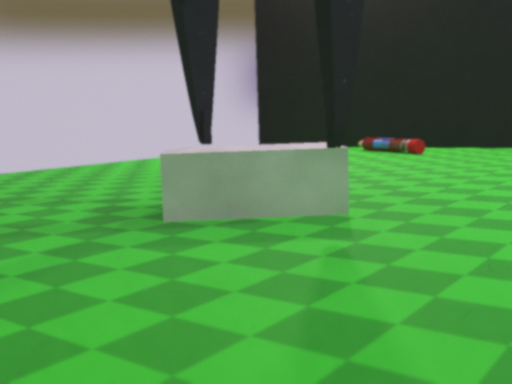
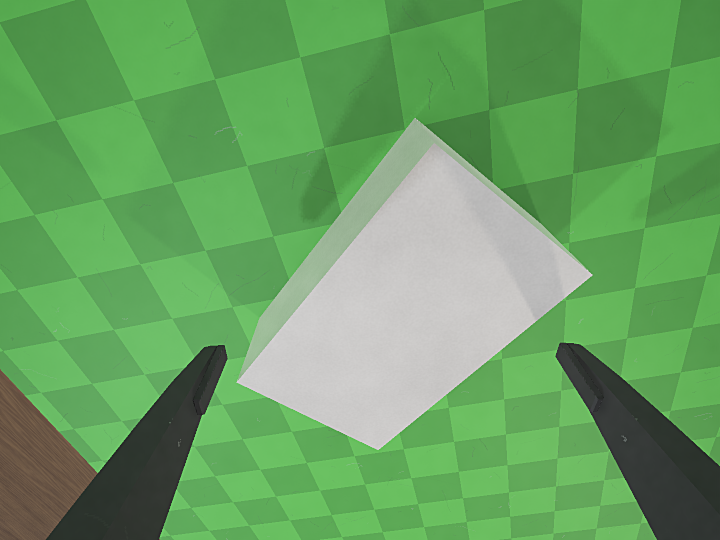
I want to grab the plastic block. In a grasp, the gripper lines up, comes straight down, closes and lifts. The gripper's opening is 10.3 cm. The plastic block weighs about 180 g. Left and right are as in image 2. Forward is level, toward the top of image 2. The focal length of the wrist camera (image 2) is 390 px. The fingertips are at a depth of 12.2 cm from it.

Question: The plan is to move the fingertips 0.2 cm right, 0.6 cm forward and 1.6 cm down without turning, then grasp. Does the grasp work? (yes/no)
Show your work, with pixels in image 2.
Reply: Open fingertips: (243, 306) and (545, 304)
Their height above the table: 2.0 cm
Way in: clear.
The fingers overlap it by 1.5 cm from their tips.
Width at the pads: 7.9 cm
Once gripped, the pads press on it about 30° from head-on.
Weight: about 180 g
Center of mass: (394, 300), 0.1 cm horizontally from the middle of where it's gripped
The pads can hold that.
Answer: yes
